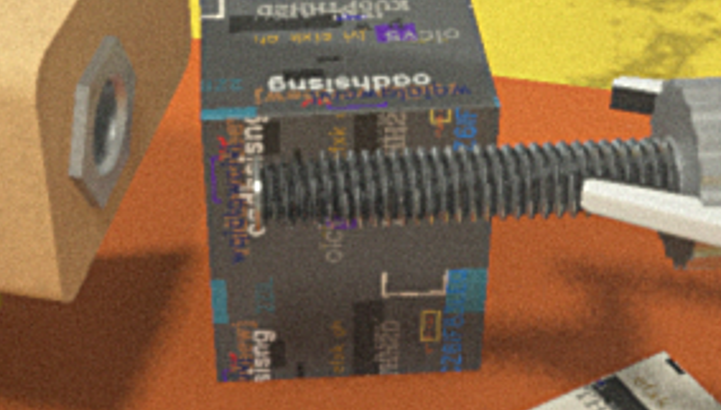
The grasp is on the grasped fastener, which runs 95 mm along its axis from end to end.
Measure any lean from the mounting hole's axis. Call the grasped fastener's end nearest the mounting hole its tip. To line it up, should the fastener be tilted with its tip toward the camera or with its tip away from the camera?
Tilt it 12° with its tip away from the camera.
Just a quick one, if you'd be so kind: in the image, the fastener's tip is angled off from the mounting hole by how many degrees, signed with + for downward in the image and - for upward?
+10°
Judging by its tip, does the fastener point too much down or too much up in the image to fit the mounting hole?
down
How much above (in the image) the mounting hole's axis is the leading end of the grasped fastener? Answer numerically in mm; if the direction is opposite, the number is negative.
-10
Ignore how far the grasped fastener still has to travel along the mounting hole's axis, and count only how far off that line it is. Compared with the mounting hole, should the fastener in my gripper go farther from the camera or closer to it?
It should go closer to the camera.
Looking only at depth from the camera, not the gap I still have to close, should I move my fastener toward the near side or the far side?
Toward the near side.
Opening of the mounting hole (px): (110, 123)
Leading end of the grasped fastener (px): (253, 193)
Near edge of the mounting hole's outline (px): (96, 121)
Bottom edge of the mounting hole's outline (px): (104, 167)
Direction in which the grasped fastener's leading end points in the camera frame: [-1.00, 0.04, -0.01]
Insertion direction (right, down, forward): [-0.97, -0.12, 0.21]
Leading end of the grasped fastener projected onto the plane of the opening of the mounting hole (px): (114, 174)
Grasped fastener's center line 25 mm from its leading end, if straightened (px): (377, 209)
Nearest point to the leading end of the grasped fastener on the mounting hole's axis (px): (251, 141)
